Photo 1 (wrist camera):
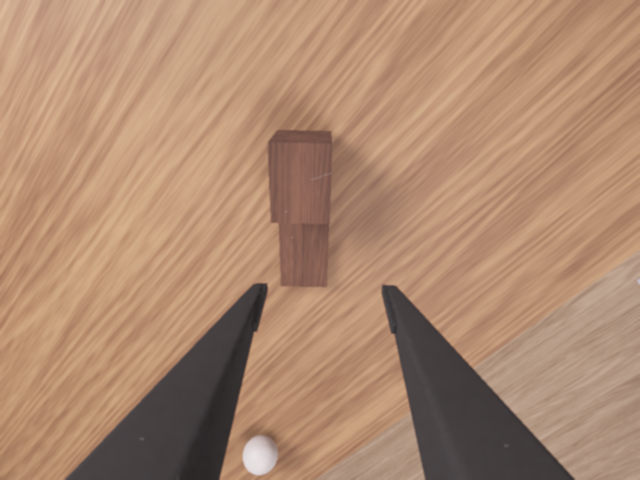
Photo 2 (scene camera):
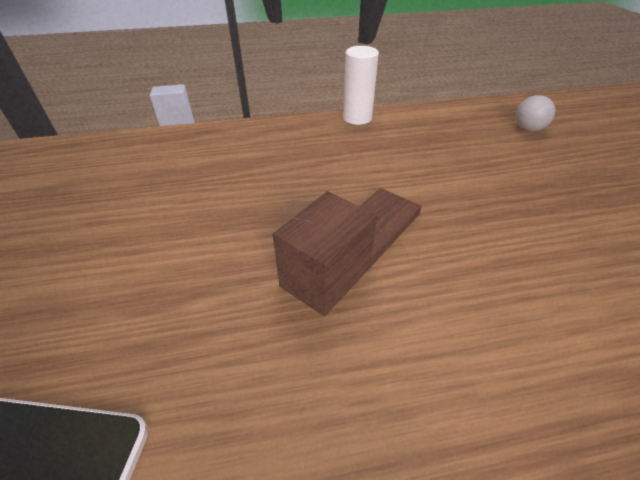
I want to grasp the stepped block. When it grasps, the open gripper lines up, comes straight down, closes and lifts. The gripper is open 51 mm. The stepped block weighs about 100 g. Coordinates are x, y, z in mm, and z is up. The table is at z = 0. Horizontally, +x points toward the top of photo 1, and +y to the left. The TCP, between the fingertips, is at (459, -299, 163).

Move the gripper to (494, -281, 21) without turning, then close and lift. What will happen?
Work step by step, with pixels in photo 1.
Open fingertips: (269, 147) and (336, 148)
Their height above the table: 21 mm
Way in: clear.
The fingers overlap it by 34 mm from their tips.
Width at the pads: 42 mm
Once gripped, the pads press on it head-on.
Weight: about 100 g
Center of mass: (302, 191), 34 mm horizontally from the middle of where it's gripped
The pads can hold that.
Answer: It's held firmly, and lifts cleanly.

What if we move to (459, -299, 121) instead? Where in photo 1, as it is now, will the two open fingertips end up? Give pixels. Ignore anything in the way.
(278, 246) and (371, 247)

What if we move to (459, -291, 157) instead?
(254, 279) and (363, 280)

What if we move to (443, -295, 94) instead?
(279, 251) and (359, 252)

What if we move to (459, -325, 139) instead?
(327, 261) and (428, 263)
